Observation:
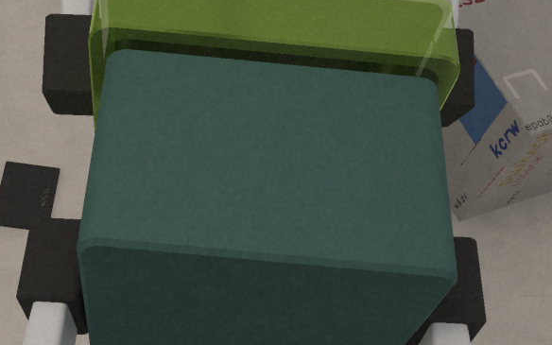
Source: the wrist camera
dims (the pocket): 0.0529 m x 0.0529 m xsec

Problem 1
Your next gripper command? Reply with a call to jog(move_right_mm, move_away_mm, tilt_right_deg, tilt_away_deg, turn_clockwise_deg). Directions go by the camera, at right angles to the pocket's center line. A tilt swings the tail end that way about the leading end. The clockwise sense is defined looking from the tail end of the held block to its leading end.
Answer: jog(0.0, 0.2, 0, 0, 0)
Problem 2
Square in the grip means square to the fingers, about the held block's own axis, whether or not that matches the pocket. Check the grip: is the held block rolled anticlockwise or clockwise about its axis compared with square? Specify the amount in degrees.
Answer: clockwise, 5°
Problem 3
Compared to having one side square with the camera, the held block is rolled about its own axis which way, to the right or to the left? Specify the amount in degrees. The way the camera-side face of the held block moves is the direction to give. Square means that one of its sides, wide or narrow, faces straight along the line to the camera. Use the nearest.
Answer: right, 6°
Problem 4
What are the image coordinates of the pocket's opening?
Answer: (253, 153)
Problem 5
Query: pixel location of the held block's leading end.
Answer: (253, 157)
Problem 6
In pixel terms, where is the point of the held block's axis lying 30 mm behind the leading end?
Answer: (247, 307)
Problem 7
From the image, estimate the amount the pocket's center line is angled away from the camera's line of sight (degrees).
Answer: 54°
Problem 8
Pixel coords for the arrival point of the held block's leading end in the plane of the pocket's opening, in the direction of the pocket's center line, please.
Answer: (253, 152)
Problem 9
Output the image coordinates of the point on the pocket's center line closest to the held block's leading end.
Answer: (252, 158)
